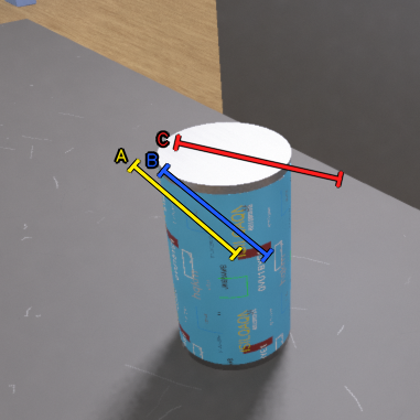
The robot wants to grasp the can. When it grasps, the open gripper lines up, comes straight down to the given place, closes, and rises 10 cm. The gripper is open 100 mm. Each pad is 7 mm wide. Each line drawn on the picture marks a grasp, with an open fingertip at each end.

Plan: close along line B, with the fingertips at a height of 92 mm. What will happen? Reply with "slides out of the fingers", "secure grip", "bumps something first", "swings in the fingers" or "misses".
secure grip
